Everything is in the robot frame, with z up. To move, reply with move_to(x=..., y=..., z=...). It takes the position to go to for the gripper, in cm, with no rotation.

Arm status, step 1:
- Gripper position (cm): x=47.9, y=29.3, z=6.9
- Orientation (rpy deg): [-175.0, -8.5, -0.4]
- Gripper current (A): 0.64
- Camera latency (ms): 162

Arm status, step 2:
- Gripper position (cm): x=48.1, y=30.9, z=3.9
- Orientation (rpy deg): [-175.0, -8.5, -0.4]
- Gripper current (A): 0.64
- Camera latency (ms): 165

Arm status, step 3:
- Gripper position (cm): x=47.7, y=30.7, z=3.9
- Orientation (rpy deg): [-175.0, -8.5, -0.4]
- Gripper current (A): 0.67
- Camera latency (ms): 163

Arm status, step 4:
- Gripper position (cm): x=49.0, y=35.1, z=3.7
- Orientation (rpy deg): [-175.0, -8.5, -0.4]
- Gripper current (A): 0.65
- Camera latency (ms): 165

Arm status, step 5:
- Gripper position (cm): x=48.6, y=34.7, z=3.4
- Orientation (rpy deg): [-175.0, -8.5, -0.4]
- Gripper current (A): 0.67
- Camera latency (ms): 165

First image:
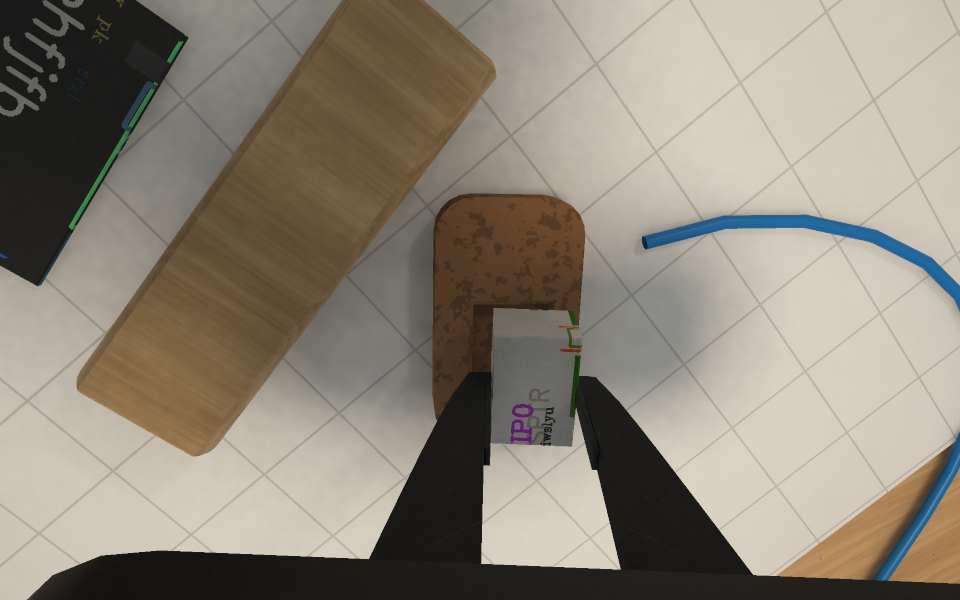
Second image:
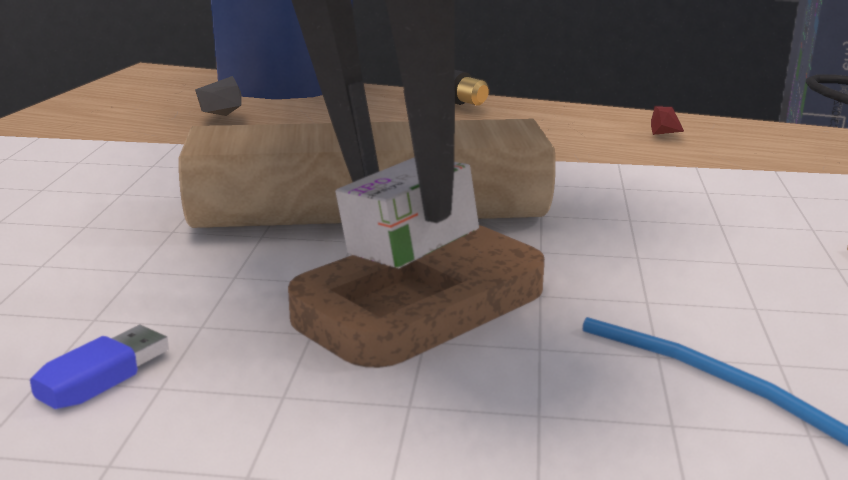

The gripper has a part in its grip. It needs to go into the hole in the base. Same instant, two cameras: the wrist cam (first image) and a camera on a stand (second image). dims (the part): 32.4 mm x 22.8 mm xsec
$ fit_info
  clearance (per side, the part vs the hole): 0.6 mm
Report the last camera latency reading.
165 ms
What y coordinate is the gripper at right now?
34.7
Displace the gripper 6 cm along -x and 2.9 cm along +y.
move_to(x=42.6, y=37.6, z=3.4)
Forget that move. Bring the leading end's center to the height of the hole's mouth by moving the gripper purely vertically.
move_to(x=48.6, y=34.7, z=2.1)
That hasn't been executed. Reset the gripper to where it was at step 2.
move_to(x=48.1, y=30.9, z=3.9)
